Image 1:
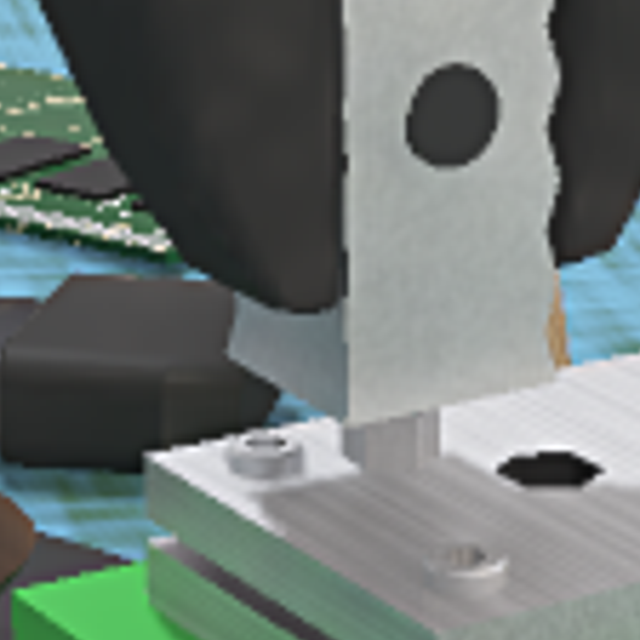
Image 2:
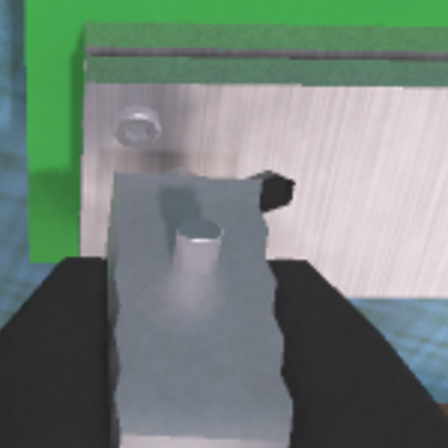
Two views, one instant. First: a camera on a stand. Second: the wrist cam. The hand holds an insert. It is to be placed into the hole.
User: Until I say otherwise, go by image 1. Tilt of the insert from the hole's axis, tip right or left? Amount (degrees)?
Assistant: Right, 1°
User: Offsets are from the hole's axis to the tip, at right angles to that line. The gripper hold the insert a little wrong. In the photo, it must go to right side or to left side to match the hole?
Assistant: Right side
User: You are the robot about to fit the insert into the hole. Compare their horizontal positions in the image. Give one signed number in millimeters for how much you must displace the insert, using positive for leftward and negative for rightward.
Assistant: -10 mm
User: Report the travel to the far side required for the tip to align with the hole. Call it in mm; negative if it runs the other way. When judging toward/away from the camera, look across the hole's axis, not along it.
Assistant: 3
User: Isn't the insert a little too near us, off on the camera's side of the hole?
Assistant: Yes
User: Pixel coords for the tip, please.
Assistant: (390, 456)
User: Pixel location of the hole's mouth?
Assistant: (549, 469)
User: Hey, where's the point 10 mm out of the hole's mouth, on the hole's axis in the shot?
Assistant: (551, 316)
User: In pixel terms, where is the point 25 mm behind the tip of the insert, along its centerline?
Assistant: (388, 62)
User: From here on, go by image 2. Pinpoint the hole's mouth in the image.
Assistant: (264, 192)
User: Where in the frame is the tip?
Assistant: (177, 186)
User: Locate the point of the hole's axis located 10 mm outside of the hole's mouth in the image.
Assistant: (276, 263)
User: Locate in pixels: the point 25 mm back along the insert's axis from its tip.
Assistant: (189, 389)
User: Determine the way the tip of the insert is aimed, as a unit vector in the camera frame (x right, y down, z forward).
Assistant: [0.01, -0.65, 0.76]
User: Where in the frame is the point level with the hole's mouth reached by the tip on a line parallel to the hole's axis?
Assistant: (176, 173)
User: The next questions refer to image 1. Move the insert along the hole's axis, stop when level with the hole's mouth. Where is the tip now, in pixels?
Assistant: (390, 486)
